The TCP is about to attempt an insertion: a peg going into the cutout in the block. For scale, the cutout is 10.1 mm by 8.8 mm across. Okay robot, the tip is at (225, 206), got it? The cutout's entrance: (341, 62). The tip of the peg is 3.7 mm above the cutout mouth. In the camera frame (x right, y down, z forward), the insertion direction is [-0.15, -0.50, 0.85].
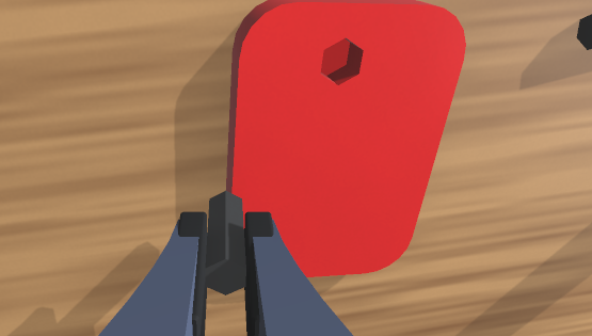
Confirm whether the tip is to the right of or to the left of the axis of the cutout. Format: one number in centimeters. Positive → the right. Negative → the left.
-2.55
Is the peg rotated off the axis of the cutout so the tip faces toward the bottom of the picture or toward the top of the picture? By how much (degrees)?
0°
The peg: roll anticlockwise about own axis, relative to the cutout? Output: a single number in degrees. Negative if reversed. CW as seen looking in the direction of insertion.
2
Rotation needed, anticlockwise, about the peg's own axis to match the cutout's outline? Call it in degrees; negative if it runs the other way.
-2
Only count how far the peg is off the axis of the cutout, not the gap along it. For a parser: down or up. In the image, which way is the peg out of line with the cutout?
down
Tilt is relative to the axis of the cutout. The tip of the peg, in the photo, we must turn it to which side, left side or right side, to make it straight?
left
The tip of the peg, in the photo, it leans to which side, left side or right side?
right
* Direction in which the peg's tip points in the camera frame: [0.00, -0.50, 0.86]
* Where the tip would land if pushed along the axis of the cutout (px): (223, 198)
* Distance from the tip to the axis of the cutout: 4.07 cm
